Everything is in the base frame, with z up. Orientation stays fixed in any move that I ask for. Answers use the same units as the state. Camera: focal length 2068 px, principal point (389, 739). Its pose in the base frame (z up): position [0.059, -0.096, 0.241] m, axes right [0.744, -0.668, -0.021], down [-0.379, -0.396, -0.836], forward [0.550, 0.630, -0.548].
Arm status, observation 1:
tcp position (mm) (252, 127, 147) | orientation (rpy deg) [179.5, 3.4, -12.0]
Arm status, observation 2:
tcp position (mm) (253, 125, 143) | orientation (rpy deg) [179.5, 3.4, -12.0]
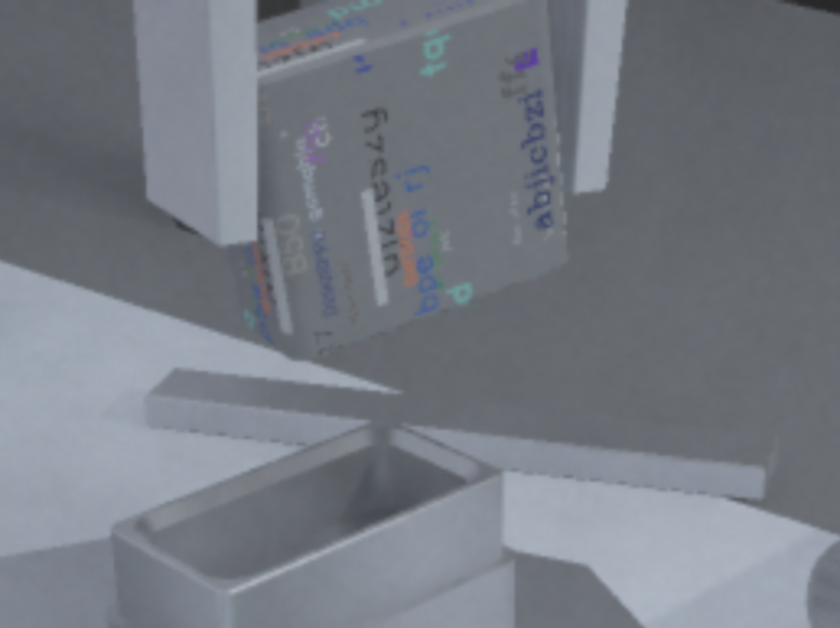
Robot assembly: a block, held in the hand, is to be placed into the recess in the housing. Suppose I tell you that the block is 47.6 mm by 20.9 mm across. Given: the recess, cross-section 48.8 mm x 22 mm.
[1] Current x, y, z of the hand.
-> (253, 125, 143)
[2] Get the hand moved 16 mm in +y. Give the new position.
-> (253, 141, 143)
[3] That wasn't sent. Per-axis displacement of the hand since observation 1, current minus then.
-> (1, -2, -4)
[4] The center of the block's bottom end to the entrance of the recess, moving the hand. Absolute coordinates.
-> (232, 124, 116)
